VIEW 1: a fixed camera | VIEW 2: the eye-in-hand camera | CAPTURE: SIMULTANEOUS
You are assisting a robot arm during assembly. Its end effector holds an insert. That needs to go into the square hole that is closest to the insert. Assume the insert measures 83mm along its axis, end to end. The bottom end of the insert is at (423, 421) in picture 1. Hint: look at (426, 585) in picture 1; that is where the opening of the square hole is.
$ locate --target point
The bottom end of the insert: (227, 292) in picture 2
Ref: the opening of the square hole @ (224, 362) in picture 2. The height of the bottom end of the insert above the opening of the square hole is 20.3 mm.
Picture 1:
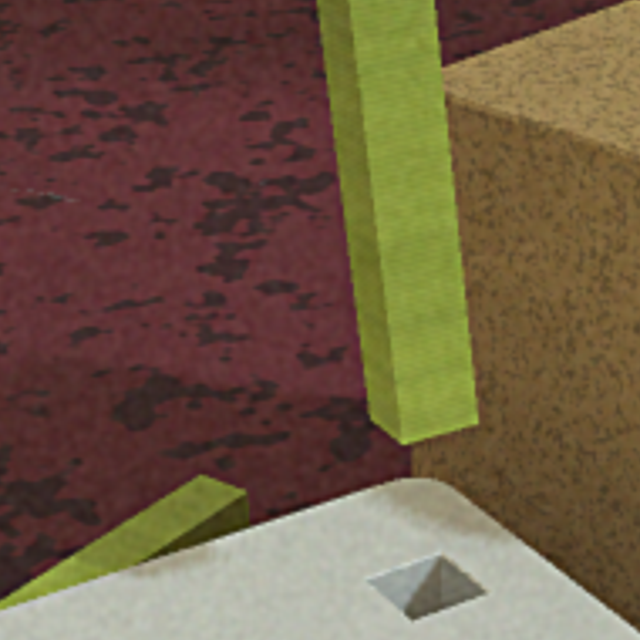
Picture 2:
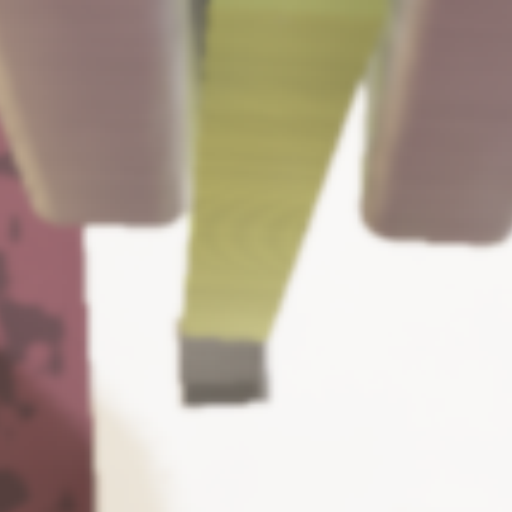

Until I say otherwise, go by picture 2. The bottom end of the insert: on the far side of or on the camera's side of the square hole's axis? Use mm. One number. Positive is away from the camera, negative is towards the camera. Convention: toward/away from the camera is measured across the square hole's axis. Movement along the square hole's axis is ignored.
0.3
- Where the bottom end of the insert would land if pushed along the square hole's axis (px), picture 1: (428, 586)

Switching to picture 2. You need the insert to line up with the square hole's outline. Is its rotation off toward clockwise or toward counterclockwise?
It's off toward clockwise.

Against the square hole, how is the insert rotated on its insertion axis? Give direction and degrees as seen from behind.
Clockwise 7.0°

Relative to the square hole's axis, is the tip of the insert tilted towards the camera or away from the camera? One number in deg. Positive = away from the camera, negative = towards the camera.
7.2

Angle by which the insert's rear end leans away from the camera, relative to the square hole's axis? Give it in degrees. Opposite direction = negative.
-7.2
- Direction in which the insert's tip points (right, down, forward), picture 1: [0.12, 0.90, 0.42]
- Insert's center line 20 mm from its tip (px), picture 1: (402, 236)

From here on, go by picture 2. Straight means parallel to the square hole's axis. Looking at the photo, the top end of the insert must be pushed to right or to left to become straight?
left

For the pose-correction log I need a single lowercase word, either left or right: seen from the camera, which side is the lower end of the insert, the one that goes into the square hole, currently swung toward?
left
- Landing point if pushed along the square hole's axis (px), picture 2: (223, 359)
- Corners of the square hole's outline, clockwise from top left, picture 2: (174, 320), (268, 315), (273, 404), (179, 409)
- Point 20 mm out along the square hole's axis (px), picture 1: (422, 422)
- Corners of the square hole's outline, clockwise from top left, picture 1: (366, 578), (440, 552), (488, 591), (412, 619)
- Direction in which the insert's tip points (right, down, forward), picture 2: [0.01, 0.06, 1.00]
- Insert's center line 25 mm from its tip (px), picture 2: (241, 225)
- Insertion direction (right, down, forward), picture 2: [0.03, 0.19, 0.98]

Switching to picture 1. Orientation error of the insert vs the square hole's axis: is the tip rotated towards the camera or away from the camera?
Towards

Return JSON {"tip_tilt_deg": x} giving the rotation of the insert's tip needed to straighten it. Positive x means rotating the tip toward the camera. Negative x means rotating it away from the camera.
{"tip_tilt_deg": -5.8}
